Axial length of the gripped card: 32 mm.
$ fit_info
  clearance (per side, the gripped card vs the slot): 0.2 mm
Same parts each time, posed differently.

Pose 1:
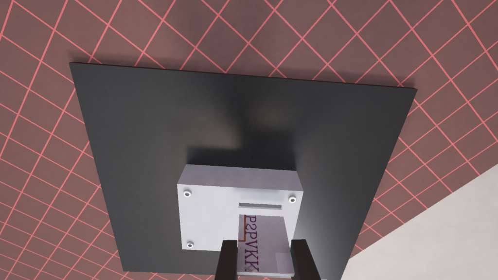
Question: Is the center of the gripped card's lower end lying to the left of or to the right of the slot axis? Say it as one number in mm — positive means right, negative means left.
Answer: 0
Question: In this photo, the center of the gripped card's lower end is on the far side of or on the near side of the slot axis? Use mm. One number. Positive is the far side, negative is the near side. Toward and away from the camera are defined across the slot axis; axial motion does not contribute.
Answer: 0
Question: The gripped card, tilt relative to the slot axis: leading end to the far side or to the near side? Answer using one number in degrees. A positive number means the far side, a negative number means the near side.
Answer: 0
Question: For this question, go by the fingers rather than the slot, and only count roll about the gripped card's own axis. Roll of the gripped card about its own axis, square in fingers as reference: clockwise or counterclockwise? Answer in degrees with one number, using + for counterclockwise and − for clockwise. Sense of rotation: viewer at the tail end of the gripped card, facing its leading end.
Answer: -5
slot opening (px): (260, 206)
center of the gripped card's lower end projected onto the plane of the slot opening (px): (260, 206)
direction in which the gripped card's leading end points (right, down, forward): [-0.01, -0.44, 0.90]

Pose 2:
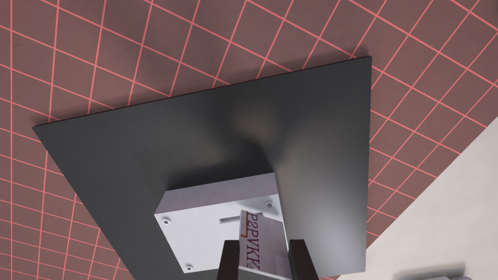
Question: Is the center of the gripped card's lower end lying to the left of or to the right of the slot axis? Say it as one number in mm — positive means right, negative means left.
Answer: +11
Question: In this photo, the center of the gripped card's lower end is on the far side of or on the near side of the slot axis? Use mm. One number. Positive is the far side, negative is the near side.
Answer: -3
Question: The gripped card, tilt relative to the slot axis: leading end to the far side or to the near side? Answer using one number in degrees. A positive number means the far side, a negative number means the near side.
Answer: 0
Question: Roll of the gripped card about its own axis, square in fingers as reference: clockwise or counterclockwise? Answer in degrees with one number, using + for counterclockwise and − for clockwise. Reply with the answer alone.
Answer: -22
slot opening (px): (241, 217)
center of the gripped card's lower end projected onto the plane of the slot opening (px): (261, 213)
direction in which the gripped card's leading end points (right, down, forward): [0.00, -0.43, 0.90]

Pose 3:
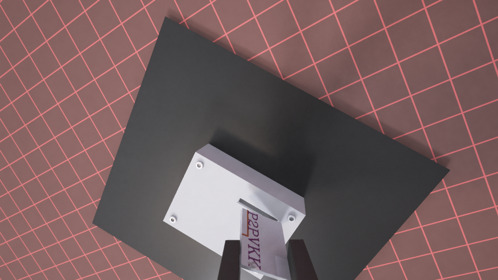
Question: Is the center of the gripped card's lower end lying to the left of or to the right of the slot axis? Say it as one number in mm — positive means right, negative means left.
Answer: +3
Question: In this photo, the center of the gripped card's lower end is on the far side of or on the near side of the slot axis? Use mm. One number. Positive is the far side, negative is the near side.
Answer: 0
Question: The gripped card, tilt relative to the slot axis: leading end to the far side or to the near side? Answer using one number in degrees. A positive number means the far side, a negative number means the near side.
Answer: -11
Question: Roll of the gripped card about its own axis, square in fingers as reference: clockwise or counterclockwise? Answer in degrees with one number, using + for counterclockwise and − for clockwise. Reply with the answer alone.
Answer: -28
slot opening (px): (258, 211)
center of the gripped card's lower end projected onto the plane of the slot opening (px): (262, 212)
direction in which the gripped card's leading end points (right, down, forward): [-0.01, -0.44, 0.90]

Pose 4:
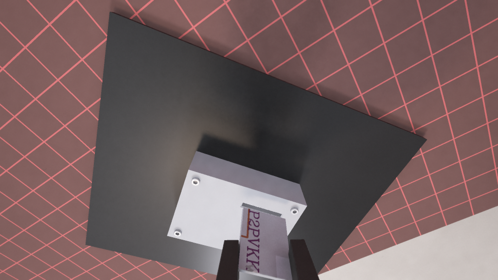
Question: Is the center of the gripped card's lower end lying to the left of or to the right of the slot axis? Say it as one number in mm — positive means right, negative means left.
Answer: +1
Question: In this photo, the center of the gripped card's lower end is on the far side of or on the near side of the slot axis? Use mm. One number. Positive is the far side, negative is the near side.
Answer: -5
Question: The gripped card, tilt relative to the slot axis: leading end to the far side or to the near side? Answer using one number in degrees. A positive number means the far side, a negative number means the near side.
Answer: -6
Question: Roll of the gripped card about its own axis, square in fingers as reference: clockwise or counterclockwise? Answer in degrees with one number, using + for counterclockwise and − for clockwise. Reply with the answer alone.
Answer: -20
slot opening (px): (262, 210)
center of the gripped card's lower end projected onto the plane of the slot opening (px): (263, 204)
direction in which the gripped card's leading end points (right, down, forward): [0.04, -0.53, 0.85]

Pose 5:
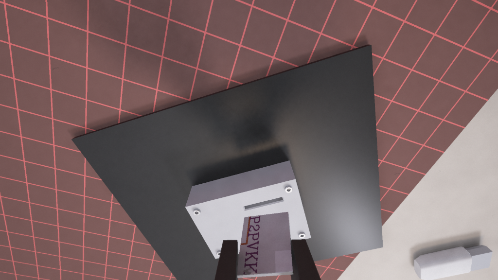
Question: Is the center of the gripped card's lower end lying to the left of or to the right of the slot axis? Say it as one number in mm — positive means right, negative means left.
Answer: +1
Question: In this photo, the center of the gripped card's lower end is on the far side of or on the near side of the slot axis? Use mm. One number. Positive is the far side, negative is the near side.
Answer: -6
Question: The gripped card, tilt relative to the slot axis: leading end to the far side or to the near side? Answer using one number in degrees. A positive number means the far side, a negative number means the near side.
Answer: -1
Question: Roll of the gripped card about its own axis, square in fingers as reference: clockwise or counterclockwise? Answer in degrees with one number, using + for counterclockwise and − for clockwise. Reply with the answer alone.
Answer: +15
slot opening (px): (263, 203)
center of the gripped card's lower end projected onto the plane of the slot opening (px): (264, 195)
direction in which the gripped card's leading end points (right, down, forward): [0.09, -0.48, 0.87]

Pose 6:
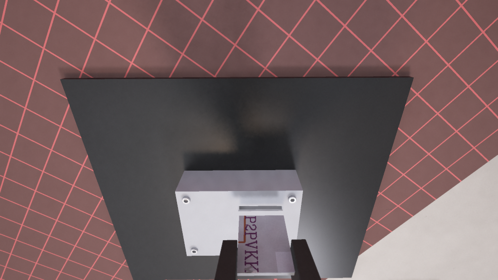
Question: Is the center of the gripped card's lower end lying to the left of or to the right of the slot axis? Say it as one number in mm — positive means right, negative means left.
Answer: 0
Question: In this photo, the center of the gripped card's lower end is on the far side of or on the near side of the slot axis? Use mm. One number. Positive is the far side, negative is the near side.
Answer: 0
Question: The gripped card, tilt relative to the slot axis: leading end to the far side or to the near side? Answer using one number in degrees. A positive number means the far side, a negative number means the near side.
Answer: 0
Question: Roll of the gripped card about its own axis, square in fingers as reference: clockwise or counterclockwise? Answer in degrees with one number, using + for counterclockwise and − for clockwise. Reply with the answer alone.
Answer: 0
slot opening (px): (260, 208)
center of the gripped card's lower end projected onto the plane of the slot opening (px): (260, 208)
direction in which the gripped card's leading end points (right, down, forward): [-0.01, -0.44, 0.90]

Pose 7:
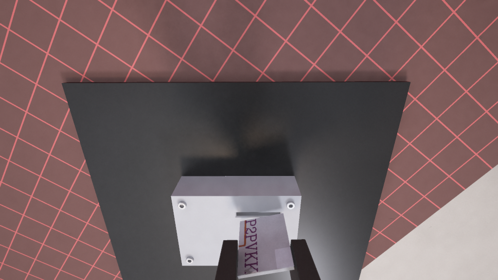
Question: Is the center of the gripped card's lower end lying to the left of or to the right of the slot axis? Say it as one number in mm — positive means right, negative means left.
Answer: +2
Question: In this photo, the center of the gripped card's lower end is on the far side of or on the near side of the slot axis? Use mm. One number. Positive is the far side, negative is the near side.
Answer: +1
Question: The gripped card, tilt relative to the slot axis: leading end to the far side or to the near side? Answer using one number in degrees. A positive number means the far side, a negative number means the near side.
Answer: 0
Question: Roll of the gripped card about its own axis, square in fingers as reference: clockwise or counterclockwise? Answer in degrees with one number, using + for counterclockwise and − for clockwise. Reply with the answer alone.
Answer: +13
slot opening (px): (258, 214)
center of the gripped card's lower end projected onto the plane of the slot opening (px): (261, 215)
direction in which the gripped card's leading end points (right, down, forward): [0.00, -0.38, 0.93]

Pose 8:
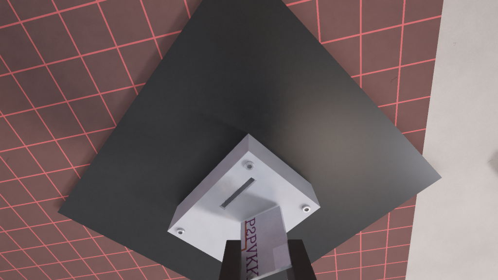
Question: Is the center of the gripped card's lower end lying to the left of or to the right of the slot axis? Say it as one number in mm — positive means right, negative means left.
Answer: +12
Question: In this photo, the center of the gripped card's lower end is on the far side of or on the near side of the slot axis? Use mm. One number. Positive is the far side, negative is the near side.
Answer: +14
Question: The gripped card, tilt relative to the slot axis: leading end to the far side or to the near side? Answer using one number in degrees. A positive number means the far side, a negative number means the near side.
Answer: -3
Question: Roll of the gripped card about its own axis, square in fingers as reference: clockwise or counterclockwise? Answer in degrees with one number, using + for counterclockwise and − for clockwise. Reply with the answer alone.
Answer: +31
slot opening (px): (237, 193)
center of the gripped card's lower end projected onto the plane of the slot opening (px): (260, 213)
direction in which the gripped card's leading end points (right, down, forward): [-0.03, -0.48, 0.88]
